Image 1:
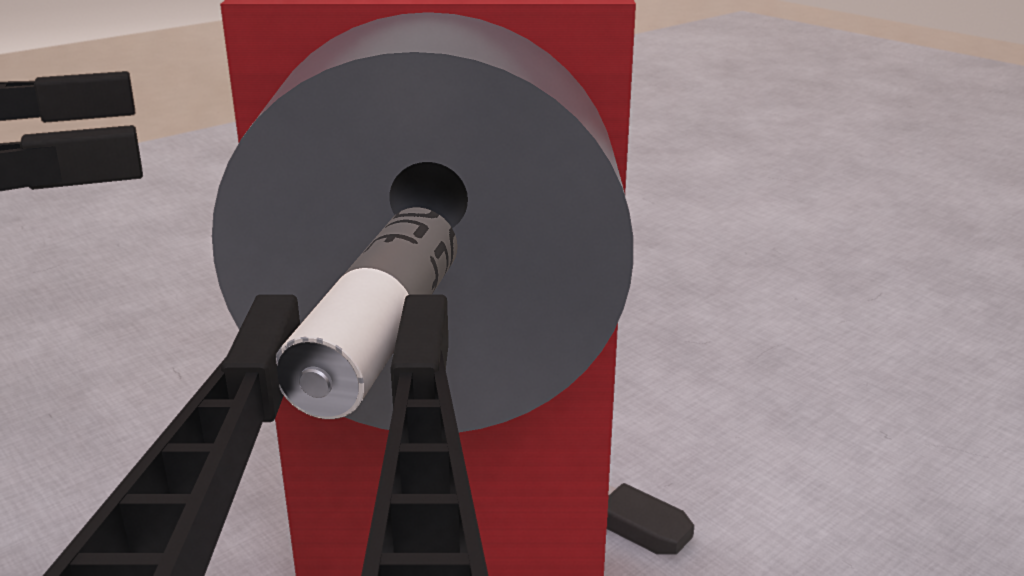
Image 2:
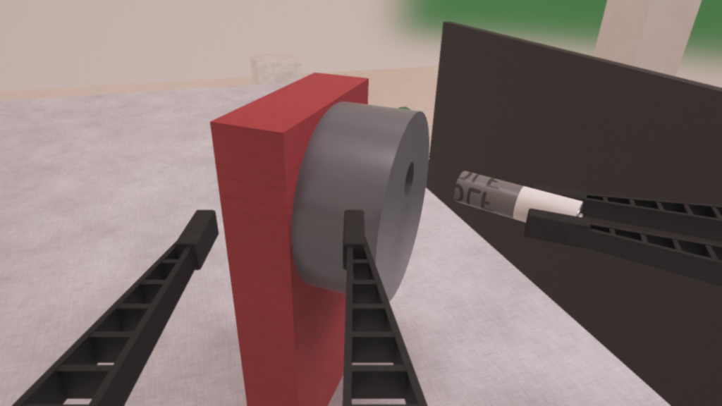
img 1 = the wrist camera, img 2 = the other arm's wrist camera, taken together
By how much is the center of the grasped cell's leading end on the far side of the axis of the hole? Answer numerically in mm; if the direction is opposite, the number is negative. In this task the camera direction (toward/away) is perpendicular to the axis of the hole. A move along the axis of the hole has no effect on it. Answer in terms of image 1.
-0.8
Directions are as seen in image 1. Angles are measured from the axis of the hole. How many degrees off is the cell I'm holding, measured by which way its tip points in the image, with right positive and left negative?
13°
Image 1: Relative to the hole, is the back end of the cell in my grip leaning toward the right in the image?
No
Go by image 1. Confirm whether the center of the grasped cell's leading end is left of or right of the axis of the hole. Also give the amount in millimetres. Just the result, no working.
0.3 mm right
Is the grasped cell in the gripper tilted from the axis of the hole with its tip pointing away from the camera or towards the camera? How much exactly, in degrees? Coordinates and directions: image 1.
3° towards
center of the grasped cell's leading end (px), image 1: [422, 241]
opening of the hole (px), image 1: [428, 199]
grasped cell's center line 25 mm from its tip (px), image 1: [376, 301]
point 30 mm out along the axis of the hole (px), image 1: [416, 260]
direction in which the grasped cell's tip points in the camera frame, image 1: [0.23, -0.45, 0.86]
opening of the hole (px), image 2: [409, 179]
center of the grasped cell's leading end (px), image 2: [460, 186]
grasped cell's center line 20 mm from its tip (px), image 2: [503, 198]
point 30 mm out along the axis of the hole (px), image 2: [474, 190]
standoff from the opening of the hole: 23.3 mm
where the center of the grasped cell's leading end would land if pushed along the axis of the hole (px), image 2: [409, 177]
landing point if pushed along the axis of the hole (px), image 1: [430, 195]
